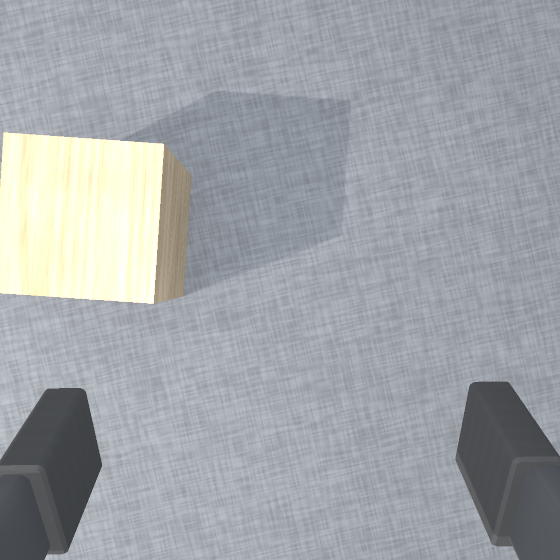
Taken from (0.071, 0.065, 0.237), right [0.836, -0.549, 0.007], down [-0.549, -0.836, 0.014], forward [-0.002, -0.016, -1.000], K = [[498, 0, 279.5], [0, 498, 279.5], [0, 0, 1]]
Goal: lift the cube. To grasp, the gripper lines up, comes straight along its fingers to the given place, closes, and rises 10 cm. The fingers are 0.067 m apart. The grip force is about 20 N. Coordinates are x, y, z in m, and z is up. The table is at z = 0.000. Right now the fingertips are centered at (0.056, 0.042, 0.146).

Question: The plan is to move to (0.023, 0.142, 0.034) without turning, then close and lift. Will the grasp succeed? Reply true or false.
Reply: false
